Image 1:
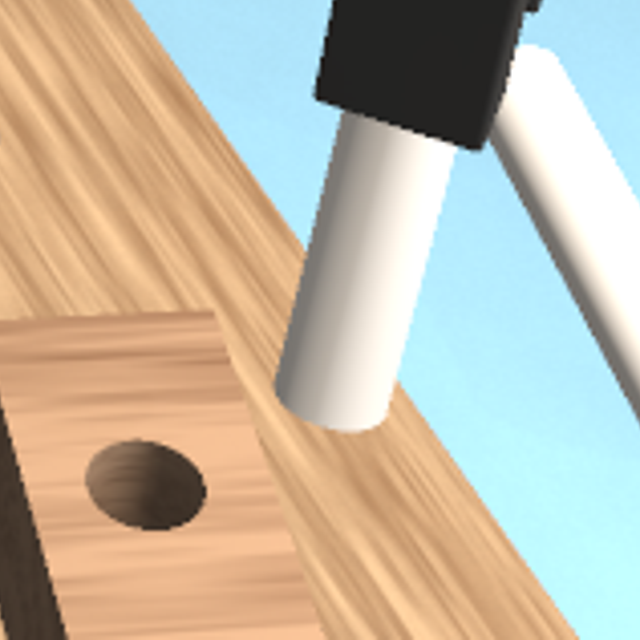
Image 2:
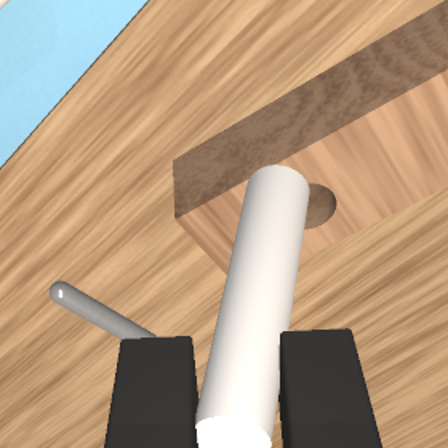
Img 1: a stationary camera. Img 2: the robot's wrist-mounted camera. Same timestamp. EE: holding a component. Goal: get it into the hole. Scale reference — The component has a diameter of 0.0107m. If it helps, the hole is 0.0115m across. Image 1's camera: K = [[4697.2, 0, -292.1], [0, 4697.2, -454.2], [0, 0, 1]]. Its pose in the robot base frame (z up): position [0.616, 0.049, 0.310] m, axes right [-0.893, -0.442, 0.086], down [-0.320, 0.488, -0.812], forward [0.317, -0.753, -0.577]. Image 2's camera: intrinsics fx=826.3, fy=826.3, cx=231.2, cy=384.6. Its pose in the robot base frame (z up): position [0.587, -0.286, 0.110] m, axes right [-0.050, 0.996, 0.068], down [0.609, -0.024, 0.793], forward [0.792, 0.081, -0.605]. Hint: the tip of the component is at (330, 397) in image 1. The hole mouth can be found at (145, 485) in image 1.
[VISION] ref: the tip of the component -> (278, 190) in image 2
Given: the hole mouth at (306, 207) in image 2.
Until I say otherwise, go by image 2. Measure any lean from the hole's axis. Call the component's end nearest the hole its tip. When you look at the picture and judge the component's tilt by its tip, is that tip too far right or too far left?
The tip is too far right.
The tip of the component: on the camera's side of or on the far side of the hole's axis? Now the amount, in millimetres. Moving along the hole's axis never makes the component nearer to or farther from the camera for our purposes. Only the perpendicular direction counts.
camera's side, 15 mm
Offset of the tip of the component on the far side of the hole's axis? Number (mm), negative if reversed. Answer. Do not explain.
-15
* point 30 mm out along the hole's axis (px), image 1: (192, 253)
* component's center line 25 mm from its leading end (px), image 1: (389, 167)
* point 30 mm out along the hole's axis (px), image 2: (328, 323)
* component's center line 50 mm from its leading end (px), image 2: (232, 434)
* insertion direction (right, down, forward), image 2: [-0.07, -0.79, 0.61]
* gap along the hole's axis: 12 mm
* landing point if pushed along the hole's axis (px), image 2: (271, 148)
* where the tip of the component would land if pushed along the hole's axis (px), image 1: (310, 485)
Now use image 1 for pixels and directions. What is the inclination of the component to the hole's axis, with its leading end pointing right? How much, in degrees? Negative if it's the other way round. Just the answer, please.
-1
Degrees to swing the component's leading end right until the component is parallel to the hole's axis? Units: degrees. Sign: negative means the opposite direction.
1
